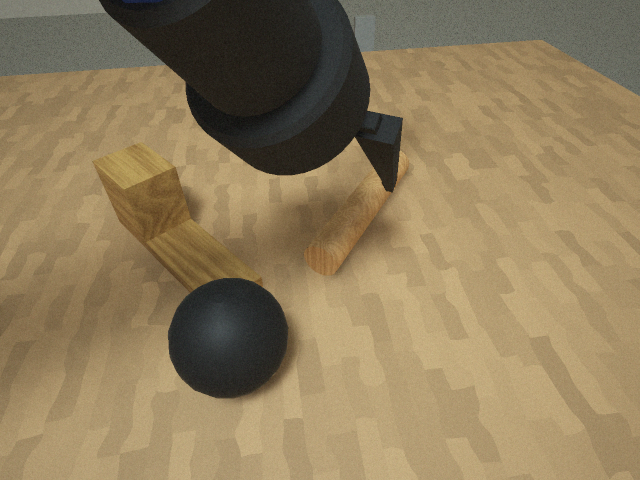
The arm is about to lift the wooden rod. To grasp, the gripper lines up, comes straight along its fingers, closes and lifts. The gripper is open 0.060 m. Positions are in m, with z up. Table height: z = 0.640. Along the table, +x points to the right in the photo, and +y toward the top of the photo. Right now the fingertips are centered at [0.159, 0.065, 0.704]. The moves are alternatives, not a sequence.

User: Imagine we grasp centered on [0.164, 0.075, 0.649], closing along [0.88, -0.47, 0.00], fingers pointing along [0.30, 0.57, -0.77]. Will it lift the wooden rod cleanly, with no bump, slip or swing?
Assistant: Yes.

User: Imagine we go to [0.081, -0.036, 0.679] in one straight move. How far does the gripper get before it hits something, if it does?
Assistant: About 0.112 m

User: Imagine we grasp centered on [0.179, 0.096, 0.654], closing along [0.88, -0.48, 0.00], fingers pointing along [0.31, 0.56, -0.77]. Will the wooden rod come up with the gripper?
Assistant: Yes

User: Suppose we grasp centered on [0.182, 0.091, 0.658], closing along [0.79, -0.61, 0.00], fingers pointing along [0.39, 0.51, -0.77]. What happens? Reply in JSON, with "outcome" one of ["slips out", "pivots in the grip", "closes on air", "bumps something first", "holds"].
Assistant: {"outcome": "holds"}

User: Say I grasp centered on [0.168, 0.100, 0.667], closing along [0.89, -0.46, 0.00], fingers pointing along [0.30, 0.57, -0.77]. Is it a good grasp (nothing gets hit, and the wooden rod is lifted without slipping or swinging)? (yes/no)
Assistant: no

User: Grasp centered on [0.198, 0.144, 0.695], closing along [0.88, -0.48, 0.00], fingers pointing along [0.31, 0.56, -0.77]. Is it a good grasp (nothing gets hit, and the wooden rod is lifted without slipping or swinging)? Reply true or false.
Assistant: false

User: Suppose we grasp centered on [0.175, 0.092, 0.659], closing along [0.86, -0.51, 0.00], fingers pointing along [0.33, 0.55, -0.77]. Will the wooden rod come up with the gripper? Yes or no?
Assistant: Yes

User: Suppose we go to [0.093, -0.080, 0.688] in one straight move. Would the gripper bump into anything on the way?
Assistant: Yes

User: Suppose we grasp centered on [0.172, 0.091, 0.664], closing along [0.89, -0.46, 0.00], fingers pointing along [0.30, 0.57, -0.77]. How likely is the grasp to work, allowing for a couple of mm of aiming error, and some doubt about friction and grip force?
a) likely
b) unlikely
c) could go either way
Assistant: c

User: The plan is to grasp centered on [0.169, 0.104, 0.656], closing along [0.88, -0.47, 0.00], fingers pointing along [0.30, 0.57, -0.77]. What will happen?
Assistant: It's held firmly, and lifts cleanly.

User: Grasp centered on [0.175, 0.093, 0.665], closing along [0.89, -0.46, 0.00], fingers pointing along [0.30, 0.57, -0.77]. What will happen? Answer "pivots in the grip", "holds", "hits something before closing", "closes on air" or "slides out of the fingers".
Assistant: slides out of the fingers

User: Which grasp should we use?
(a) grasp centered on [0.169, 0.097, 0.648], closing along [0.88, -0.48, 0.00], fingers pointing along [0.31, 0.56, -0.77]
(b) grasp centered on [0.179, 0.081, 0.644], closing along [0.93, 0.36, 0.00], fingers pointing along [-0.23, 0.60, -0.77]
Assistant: (a)

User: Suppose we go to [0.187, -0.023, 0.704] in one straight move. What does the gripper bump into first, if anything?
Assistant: Nothing
